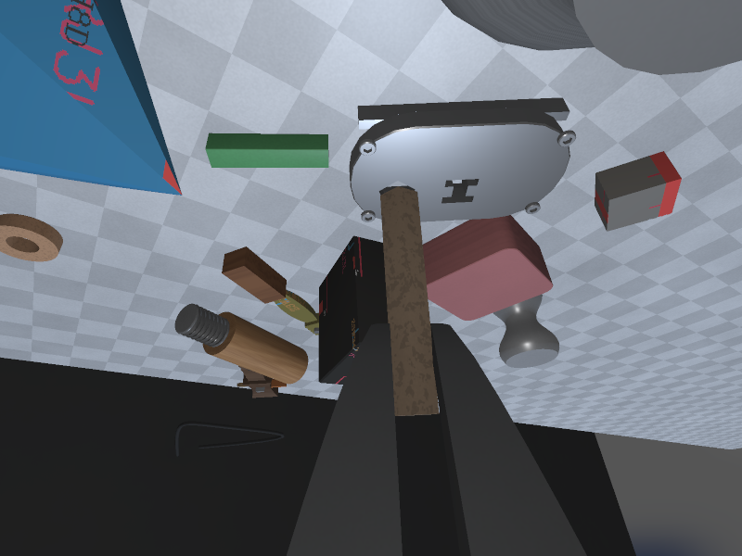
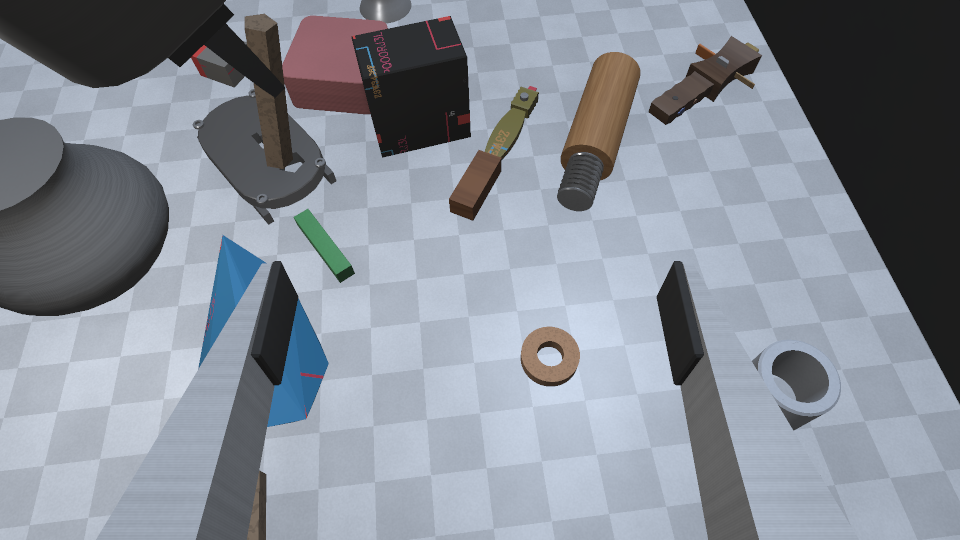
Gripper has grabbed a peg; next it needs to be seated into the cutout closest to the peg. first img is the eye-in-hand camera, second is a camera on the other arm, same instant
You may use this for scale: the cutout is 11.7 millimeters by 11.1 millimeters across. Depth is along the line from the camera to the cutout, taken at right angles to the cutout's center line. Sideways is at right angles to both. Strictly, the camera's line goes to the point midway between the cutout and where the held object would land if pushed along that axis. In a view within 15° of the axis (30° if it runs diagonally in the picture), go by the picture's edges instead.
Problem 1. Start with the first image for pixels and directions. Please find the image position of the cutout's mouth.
[396, 194]

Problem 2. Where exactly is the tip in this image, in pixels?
[399, 196]

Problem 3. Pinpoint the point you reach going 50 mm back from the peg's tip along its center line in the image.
[412, 360]

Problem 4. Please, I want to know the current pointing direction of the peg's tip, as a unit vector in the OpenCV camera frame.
[-0.05, -0.94, 0.33]

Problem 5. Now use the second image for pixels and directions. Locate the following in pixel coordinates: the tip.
[278, 160]

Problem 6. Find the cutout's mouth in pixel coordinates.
[291, 162]

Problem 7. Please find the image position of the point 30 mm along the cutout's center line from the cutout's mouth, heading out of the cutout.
[268, 113]

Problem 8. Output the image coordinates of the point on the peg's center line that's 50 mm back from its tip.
[264, 57]

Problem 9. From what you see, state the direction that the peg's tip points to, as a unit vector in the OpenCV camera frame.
[-0.16, 0.60, 0.78]

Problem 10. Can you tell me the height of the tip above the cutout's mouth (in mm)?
5.3 mm

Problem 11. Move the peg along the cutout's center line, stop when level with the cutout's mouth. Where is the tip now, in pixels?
[282, 167]

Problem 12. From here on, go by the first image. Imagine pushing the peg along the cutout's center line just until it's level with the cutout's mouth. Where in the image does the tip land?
[397, 184]

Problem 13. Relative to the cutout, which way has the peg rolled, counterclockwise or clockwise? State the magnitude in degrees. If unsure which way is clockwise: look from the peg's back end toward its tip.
counterclockwise, 7.5 degrees

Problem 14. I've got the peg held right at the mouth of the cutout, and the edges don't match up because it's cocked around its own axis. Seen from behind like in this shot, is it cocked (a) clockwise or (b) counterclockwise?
b

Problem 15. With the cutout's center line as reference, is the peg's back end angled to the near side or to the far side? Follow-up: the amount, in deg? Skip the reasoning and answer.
far side, 12.8 degrees

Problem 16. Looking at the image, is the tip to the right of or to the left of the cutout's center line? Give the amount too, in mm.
right, 0.6 mm

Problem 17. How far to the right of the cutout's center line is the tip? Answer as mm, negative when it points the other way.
0.6

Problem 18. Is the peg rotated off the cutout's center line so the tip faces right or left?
right

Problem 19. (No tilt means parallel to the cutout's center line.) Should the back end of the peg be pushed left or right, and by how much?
Right, 2.9°

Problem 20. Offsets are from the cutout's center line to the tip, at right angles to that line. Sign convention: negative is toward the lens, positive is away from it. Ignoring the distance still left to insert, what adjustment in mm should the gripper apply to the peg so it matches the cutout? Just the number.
4.5

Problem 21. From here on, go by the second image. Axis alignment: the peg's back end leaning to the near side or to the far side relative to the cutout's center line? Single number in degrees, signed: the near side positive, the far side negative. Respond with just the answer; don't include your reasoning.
-2.1
